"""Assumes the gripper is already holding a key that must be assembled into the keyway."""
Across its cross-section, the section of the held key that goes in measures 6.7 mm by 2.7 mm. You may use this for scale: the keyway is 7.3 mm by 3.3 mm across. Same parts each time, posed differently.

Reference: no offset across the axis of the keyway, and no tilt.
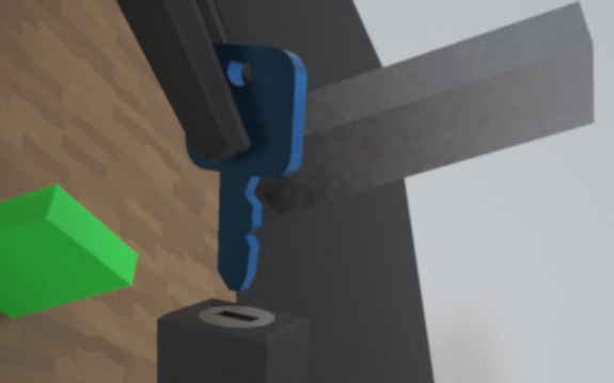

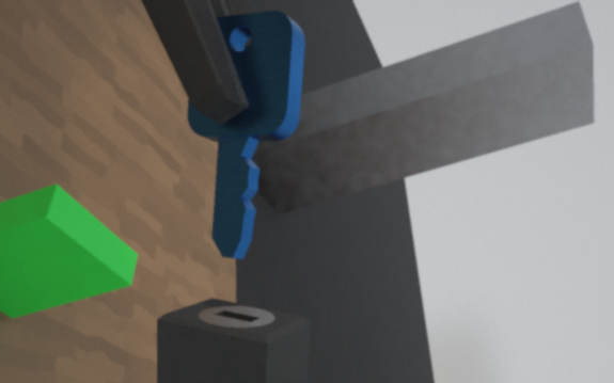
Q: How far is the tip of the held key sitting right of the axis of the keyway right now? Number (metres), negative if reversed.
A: -0.0011

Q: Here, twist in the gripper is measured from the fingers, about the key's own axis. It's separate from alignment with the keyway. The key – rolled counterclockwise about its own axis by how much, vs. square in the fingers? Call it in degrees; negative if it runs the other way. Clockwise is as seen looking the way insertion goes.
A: 0

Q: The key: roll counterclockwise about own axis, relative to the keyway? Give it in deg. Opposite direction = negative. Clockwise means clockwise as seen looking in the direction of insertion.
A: -4

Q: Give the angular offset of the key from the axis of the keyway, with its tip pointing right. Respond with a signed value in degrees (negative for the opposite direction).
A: -2

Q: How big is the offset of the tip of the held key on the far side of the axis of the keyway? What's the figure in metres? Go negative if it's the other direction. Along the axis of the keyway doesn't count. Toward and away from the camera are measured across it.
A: -0.0028

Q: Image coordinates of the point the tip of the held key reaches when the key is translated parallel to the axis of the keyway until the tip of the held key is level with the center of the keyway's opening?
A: (230, 320)

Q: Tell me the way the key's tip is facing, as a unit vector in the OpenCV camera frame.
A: [-0.08, 1.00, 0.04]

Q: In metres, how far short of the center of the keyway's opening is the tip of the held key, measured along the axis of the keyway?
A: 0.0107 m

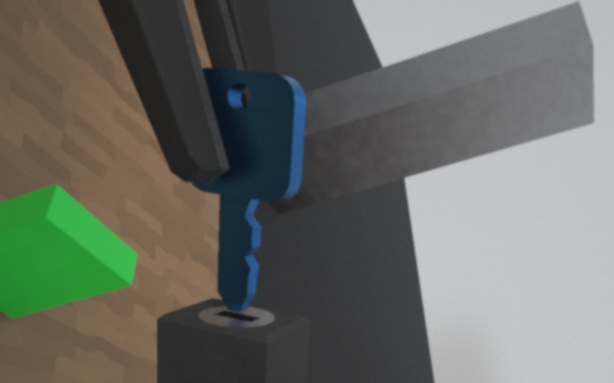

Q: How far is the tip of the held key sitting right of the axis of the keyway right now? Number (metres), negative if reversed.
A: 0.0001

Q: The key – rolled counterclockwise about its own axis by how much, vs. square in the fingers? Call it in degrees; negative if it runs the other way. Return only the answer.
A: 20

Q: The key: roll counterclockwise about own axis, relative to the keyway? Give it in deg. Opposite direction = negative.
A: 0

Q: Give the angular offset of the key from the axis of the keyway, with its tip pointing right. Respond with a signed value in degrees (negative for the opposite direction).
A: 0

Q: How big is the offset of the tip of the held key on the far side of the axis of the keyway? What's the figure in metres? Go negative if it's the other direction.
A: 0.0000

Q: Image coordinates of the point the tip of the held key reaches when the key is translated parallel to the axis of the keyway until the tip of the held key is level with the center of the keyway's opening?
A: (237, 316)

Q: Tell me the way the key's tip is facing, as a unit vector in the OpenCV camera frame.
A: [-0.11, 0.96, 0.28]

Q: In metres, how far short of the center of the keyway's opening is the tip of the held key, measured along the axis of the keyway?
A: 0.0012 m

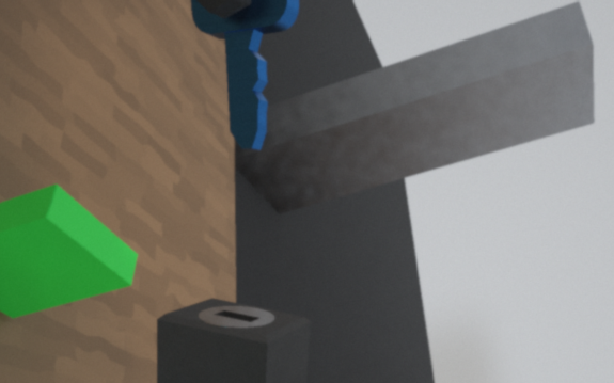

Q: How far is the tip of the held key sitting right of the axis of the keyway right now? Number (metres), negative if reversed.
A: 0.0013

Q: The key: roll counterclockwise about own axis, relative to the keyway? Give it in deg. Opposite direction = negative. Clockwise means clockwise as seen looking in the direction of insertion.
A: -3

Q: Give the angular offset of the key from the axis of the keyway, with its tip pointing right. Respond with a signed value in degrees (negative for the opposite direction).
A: 5

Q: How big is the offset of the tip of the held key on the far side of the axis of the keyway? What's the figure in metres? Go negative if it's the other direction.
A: 0.0104

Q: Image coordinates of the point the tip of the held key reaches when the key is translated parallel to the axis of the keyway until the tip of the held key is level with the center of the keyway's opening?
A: (245, 300)

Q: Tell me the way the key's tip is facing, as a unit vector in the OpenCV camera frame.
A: [0.01, 0.99, 0.17]

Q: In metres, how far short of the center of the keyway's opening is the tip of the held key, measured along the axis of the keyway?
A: 0.0276 m

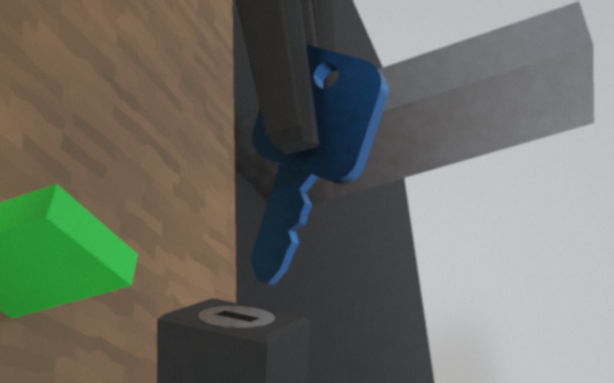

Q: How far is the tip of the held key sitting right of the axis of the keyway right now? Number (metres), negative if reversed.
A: 0.0044

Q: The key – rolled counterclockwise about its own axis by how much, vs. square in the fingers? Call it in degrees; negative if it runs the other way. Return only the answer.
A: 0

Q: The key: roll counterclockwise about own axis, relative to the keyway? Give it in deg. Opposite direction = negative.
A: 0

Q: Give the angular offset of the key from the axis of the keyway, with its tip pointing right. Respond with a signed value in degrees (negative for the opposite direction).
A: -15

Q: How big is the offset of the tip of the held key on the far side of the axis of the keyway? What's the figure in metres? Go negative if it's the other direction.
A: -0.0023

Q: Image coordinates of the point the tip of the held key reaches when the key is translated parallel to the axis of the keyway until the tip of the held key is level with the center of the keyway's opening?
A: (263, 321)

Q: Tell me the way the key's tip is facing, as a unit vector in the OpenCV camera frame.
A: [-0.33, 0.94, 0.12]

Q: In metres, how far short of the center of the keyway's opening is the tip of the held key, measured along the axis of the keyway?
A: 0.0068 m

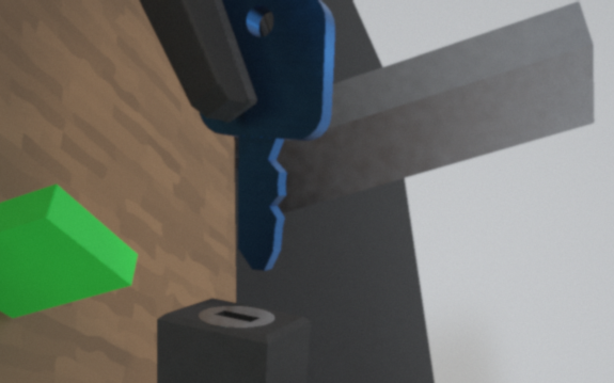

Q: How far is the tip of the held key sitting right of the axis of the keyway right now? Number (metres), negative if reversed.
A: 0.0036

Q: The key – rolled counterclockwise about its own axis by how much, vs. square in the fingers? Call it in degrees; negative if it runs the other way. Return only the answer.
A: 17

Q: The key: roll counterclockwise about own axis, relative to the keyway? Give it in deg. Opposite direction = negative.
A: 5

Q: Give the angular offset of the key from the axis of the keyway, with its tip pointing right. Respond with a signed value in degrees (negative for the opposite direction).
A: 2

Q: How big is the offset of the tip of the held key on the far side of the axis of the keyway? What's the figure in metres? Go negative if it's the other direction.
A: -0.0103

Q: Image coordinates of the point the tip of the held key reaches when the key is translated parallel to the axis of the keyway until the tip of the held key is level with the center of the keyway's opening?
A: (258, 336)

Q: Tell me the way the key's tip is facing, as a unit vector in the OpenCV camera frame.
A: [-0.07, 0.97, 0.24]

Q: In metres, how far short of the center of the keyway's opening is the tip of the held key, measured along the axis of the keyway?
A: 0.0108 m

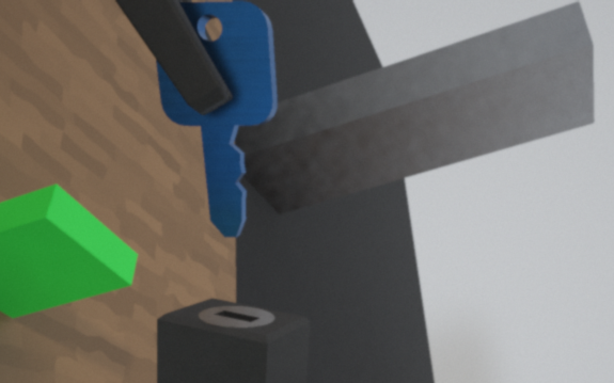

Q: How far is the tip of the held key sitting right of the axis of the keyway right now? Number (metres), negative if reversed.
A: -0.0013

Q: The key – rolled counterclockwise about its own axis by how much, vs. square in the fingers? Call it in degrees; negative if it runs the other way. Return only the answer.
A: -5

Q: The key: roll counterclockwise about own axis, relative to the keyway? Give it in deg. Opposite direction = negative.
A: 17

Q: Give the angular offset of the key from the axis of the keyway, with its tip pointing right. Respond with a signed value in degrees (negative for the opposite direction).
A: 7

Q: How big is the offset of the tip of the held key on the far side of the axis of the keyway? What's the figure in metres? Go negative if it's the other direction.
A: 0.0108

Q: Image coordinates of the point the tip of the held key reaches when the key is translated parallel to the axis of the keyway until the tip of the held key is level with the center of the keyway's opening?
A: (230, 299)

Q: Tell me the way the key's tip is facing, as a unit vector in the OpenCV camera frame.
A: [0.01, 0.96, 0.29]

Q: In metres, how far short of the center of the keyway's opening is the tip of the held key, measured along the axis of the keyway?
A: 0.0120 m
